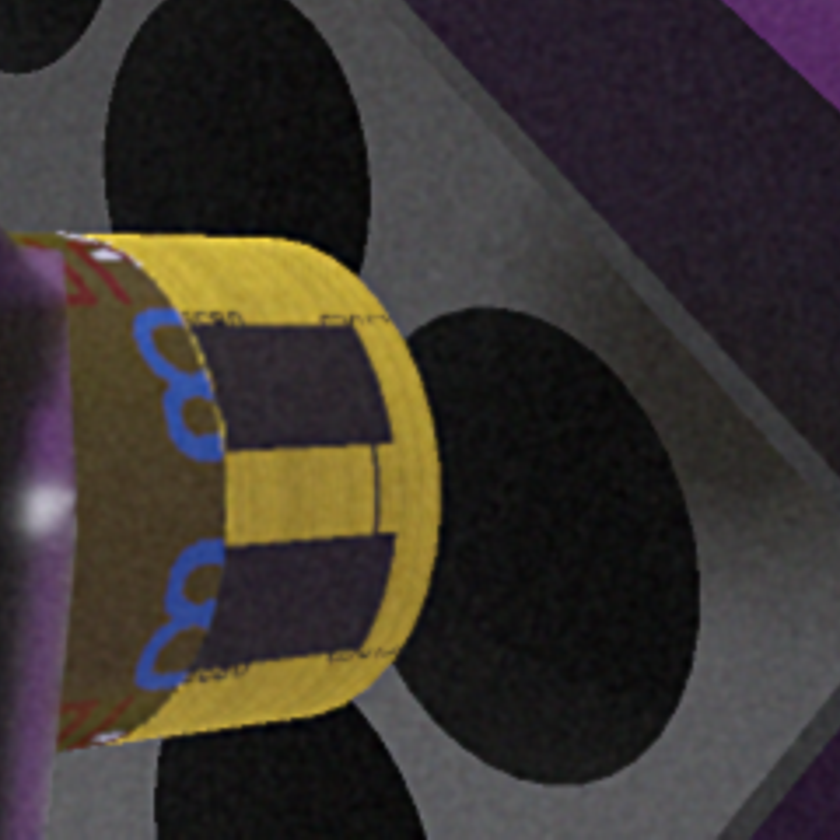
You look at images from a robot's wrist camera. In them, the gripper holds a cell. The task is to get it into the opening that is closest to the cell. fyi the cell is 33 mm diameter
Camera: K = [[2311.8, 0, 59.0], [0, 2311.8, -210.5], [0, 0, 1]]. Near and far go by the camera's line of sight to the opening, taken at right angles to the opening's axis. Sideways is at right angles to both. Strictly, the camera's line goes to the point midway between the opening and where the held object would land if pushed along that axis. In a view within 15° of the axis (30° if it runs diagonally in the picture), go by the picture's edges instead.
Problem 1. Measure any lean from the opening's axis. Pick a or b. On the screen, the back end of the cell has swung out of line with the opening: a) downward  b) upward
b
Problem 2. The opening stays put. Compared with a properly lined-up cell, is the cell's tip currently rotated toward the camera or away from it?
The tip is rotated 2° away from the camera.
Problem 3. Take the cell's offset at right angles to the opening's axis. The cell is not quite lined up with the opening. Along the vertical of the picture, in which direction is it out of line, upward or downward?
Upward
